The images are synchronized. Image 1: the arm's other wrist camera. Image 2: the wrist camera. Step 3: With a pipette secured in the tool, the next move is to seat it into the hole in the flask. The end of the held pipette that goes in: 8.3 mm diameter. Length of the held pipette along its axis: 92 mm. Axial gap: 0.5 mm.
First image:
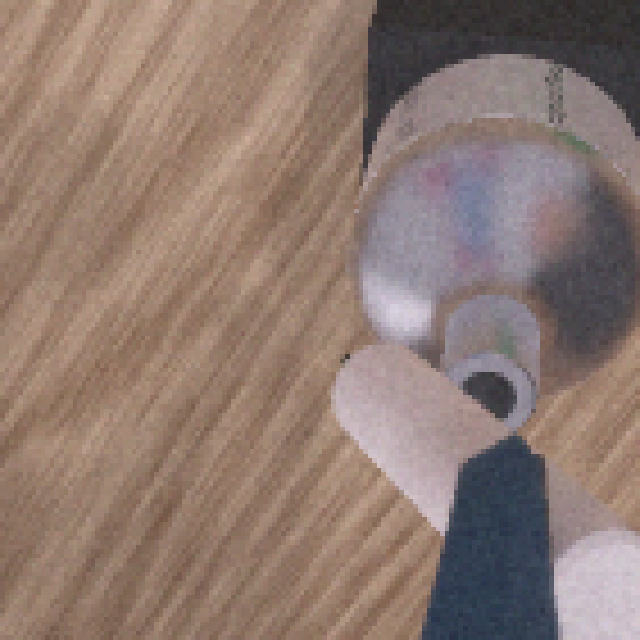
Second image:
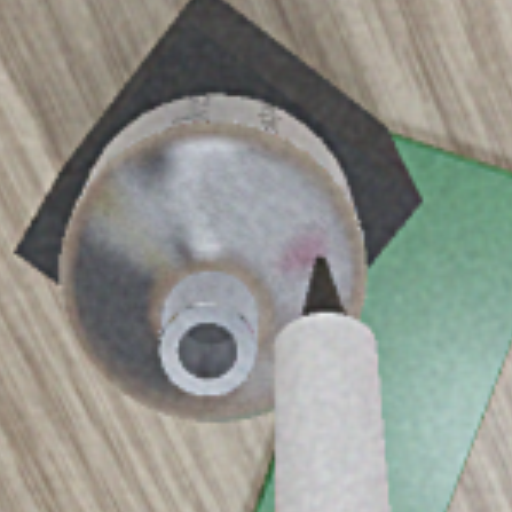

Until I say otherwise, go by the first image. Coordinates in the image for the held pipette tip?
(346,360)

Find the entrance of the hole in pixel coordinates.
(487,397)

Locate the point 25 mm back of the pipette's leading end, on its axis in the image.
(398,408)

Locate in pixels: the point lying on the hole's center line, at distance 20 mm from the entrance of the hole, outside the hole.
(479,479)

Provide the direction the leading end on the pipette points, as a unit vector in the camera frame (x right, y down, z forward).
[-0.35, -0.04, 0.94]

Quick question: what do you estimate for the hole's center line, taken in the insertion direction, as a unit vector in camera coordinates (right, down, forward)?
[0.06, -0.33, 0.94]

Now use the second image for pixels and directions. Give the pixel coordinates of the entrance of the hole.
(207,351)

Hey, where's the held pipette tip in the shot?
(320,259)

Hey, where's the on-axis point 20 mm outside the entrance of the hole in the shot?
(203,398)

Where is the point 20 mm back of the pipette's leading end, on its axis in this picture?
(325,362)

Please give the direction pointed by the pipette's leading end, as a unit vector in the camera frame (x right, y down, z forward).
[-0.01, -0.68, 0.73]

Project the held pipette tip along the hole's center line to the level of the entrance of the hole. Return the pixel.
(320,258)

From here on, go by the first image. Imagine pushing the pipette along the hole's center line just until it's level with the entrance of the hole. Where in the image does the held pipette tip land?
(347,358)

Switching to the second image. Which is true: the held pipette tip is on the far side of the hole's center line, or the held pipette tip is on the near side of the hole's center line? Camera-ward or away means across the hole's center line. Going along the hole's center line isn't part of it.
Near side

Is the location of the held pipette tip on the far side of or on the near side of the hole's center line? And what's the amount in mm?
13 mm to the near side

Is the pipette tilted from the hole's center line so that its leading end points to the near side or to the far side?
Near side

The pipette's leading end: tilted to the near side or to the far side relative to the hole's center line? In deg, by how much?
28.7° to the near side
